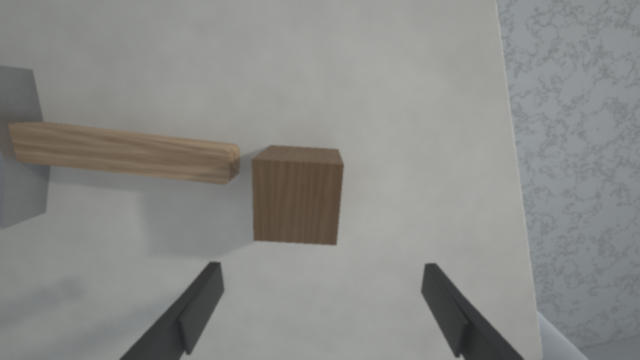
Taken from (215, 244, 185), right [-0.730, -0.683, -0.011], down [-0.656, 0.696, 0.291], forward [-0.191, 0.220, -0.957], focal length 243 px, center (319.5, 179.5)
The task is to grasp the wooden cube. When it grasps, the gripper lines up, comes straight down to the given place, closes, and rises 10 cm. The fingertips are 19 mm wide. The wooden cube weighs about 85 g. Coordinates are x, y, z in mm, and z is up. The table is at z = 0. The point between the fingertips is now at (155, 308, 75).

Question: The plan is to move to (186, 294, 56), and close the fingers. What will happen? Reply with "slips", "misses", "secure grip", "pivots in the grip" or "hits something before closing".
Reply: misses

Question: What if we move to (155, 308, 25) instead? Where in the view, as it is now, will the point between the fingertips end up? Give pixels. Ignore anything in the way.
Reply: (322, 231)

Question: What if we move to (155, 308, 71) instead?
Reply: (322, 272)

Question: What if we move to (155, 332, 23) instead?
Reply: (301, 249)

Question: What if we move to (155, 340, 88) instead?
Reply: (280, 330)

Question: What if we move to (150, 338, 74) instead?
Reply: (292, 312)

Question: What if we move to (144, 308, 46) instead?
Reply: (333, 257)

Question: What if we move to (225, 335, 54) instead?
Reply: (204, 211)

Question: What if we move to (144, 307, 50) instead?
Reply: (336, 259)
